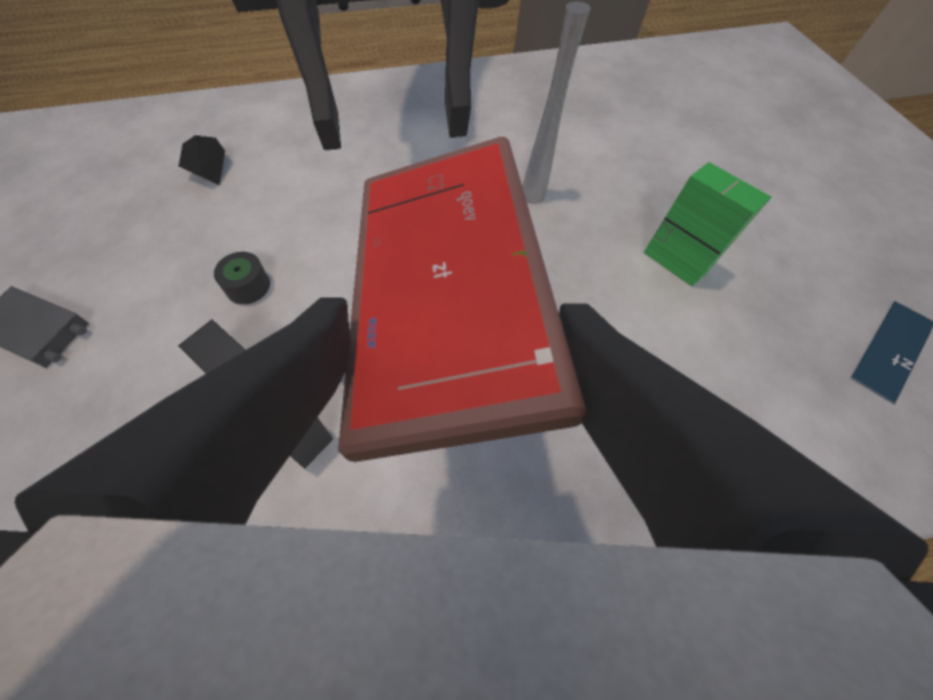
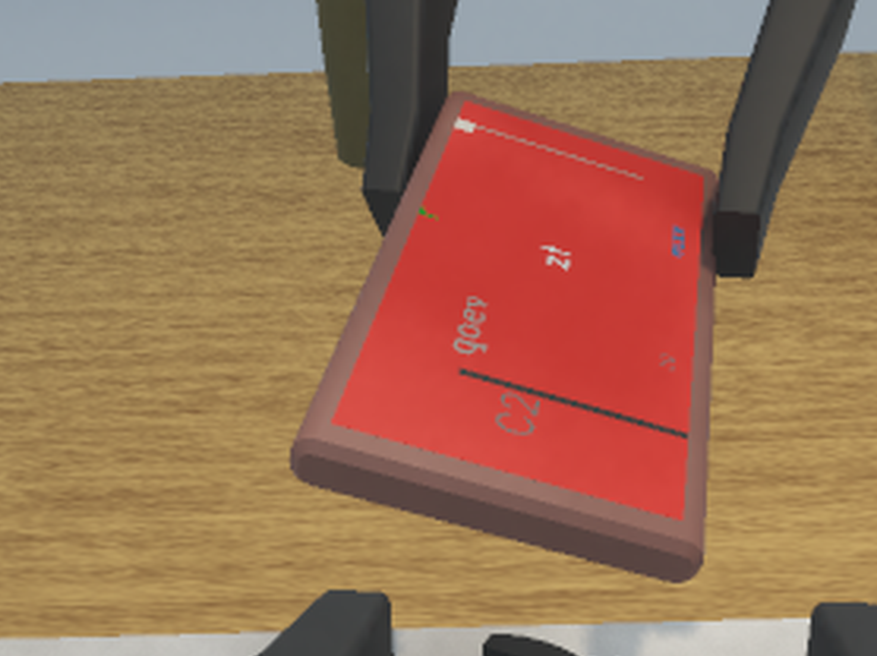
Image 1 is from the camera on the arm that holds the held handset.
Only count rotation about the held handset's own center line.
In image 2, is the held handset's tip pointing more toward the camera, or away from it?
Toward
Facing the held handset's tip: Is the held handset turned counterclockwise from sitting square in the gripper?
No
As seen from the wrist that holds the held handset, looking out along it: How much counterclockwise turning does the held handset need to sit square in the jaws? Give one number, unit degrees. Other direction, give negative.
-17
